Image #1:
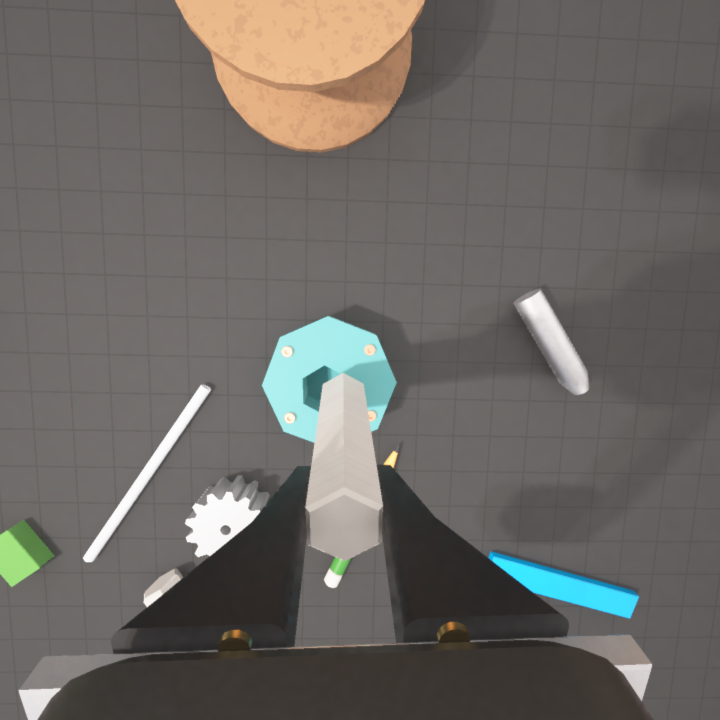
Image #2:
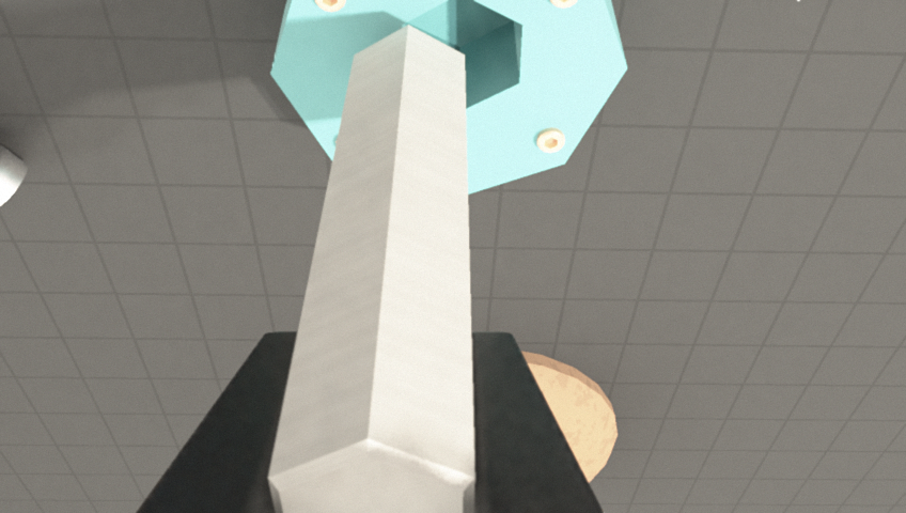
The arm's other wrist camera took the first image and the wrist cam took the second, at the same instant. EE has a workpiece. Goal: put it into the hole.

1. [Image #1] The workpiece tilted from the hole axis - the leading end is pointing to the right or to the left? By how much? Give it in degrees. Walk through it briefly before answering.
Leading end at (343, 394)
50 mm back along its center line: (343, 441)
If it were straight, that would be at (342, 421)
The difference has a component of 1.2 px to the right
At about 2.63 px/mm, that's 1.2 / 2.63 = 0.5 mm
Its back end leans asin(0.5 / 50) = 1° that way, so its leading end points to the left
=> 1° left
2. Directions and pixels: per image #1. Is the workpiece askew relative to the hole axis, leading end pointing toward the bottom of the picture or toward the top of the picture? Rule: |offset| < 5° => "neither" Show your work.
Leading end at (343, 394)
50 mm back along its center line: (343, 441)
If it were straight, that would be at (342, 421)
The difference has a component of 21.2 px toward the bottom of the picture
At about 2.55 px/mm, that's 21.2 / 2.55 = 8.3 mm
Its back end leans asin(8.3 / 50) = 10° that way, so its leading end points toward the top of the picture
=> Up
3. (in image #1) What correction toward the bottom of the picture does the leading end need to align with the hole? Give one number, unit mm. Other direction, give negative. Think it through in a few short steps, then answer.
Leading end at (343, 394), hole at (325, 390)
Gap along the axis ≈ 8.3 mm
Pushed straight in, it lands at (343, 390)
Its miss has a component of 0.3 px toward the bottom of the picture
Scale that way ≈ 1.86 px/mm
Offset = 0.3 / 1.86 = 0.2 mm
=> -0.2
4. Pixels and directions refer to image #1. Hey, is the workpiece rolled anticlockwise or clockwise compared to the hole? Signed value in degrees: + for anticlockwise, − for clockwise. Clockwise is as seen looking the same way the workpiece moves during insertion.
-1
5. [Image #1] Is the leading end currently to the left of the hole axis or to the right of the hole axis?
Right
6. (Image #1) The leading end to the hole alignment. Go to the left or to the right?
Left
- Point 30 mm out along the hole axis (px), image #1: (321, 403)
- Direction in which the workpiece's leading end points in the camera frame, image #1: [-0.04, -0.28, 0.96]
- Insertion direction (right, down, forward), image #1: [-0.03, -0.11, 0.99]
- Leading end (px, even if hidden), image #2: (410, 81)
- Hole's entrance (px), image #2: (460, 55)
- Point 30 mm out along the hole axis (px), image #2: (463, 158)
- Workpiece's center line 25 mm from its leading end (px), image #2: (404, 150)
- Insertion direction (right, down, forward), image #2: [-0.01, -0.74, 0.67]
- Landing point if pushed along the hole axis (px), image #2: (411, 55)
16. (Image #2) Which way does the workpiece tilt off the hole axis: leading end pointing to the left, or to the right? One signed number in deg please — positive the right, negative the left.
1
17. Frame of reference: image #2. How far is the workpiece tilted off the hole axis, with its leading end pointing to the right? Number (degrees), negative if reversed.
1
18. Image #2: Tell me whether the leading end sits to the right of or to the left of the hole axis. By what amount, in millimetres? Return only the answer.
9.7 mm left
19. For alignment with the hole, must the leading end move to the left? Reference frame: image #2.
No
